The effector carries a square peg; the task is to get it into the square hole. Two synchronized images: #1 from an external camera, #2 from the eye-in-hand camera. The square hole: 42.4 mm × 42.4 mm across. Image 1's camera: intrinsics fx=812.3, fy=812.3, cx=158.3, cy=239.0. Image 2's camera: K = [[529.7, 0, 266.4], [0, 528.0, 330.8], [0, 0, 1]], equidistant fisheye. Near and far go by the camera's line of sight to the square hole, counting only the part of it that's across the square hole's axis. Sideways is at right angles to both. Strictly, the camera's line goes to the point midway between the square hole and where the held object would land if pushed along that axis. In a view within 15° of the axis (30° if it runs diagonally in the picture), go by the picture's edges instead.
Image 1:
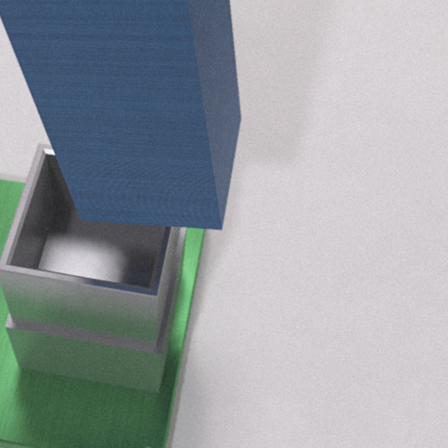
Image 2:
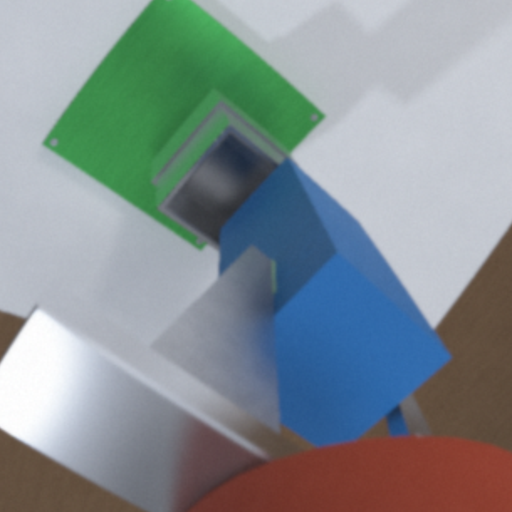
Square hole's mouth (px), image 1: (94, 215)
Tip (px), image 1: (163, 168)
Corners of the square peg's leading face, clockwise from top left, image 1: (111, 113), (241, 118), (222, 230), (81, 220)
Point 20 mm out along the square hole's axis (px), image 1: (91, 177)
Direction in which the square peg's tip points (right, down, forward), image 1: [0.15, 0.55, 0.82]
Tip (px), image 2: (290, 224)
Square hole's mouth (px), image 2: (235, 199)
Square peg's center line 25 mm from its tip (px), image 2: (296, 244)
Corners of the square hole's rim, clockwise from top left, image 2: (230, 133), (302, 192), (239, 258), (166, 207)
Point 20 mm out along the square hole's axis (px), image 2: (241, 217)
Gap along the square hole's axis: 17 mm
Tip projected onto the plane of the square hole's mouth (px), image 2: (281, 208)
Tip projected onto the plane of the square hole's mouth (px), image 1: (162, 200)

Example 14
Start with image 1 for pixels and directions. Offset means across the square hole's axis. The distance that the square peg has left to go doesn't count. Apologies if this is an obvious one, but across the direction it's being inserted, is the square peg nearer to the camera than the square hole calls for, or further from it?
further

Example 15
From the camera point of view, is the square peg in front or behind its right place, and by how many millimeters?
Behind, 5 mm

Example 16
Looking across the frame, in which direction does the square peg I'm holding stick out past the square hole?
To the right.

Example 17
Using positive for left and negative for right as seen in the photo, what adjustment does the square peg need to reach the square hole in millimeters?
+21 mm

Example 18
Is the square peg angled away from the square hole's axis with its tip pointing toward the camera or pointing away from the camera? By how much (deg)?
3 degrees toward

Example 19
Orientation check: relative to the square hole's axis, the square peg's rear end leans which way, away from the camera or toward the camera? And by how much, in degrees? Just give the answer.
3 degrees away

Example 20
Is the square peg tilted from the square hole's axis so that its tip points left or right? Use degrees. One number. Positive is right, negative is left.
9

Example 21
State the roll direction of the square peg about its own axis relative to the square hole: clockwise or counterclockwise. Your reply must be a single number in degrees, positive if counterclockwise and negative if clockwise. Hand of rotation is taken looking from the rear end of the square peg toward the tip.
0
